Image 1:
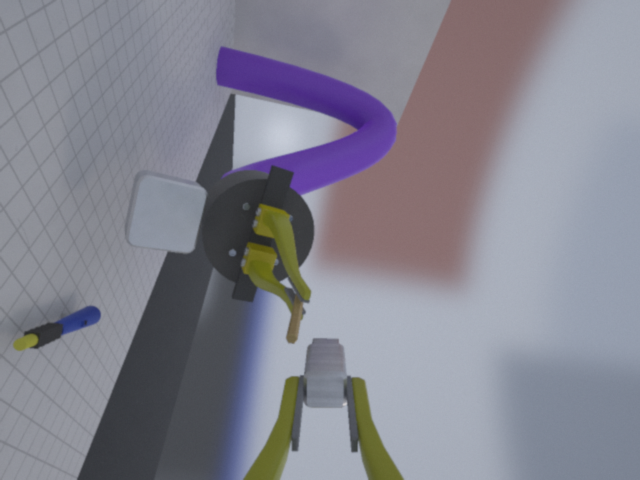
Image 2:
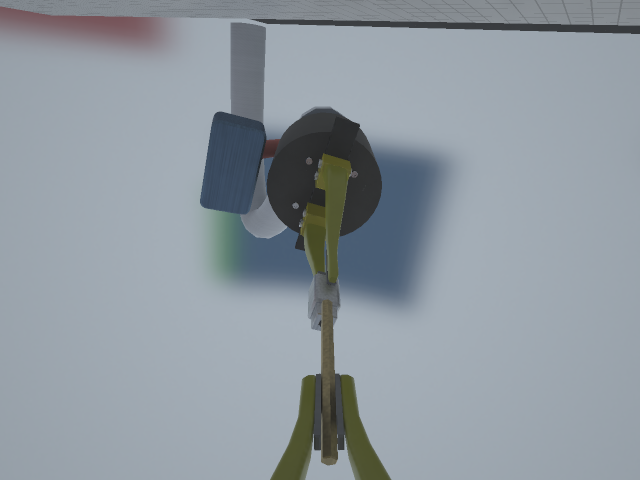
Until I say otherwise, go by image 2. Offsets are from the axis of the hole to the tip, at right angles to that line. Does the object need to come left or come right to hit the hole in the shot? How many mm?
Left, 1.1 mm
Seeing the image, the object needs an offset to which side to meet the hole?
The left
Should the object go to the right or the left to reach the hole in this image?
The left
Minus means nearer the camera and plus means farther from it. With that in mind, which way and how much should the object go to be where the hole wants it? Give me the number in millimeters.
+11.9 mm
